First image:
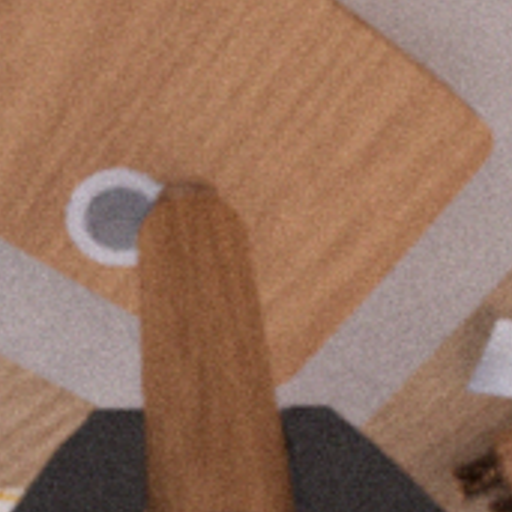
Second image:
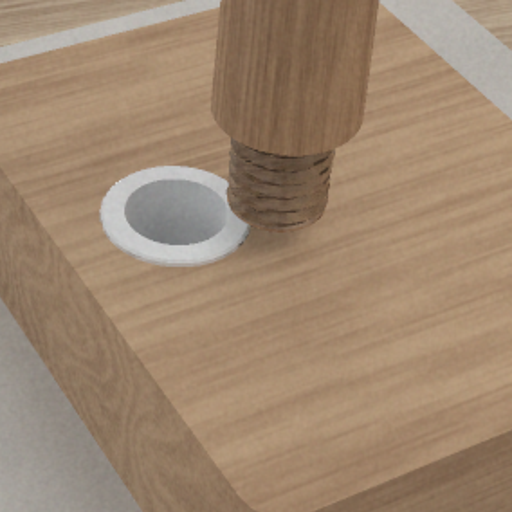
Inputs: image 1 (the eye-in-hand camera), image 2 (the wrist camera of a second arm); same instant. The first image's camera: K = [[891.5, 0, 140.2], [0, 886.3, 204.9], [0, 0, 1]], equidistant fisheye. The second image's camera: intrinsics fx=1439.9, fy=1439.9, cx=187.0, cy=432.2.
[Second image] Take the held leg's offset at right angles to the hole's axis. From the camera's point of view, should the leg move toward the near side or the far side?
Toward the far side.
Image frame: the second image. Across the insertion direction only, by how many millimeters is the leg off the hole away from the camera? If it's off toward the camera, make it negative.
-1 mm
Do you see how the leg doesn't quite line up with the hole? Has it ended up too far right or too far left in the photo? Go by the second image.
It's ended up too far right.
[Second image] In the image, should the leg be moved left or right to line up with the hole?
Left
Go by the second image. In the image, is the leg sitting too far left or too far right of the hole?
Right
